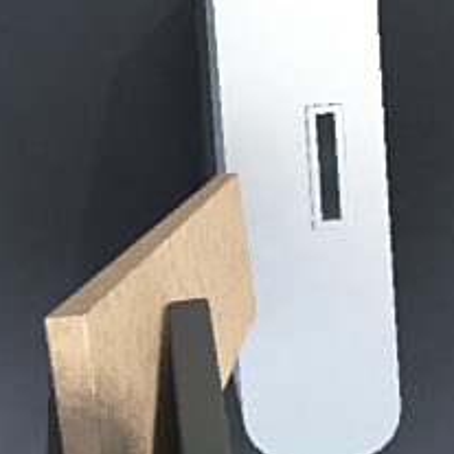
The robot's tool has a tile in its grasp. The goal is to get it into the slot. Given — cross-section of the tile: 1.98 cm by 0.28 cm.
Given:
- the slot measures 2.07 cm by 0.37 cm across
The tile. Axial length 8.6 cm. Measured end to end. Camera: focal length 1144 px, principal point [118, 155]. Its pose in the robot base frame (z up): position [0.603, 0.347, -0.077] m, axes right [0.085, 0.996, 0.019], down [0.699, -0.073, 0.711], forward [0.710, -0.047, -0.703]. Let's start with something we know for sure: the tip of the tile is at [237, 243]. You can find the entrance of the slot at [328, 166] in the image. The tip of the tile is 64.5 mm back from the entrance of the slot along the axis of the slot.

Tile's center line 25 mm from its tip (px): [212, 280]
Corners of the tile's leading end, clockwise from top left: [218, 174], [238, 172], [257, 313], [237, 314]
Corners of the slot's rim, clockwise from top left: [315, 114], [334, 112], [341, 219], [322, 220]
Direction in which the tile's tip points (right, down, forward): [0.22, -0.10, 0.97]
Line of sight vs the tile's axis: 12°
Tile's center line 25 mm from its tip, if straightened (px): [251, 275]
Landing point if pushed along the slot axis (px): [217, 194]
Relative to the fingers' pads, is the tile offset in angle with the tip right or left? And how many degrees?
10° right
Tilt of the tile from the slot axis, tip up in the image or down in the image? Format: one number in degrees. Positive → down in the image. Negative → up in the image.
-1
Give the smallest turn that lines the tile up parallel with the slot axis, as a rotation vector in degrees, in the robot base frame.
[-8, -1, -7]
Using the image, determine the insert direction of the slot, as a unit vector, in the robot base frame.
[0.66, 0.00, -0.75]
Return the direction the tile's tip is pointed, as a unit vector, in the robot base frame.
[0.64, 0.18, -0.75]
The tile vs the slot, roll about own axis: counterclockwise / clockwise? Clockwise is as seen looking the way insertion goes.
Counterclockwise
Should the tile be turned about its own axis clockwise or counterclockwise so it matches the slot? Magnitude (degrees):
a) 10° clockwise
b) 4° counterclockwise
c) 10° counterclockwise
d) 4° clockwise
d
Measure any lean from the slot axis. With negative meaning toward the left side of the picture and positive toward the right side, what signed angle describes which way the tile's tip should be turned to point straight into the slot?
-10°
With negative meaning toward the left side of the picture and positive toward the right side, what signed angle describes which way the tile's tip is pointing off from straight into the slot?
+10°
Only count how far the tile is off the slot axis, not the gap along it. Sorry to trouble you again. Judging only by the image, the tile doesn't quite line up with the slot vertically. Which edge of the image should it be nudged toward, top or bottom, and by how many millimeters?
Top, 5.5 mm
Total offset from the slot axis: 22.2 mm
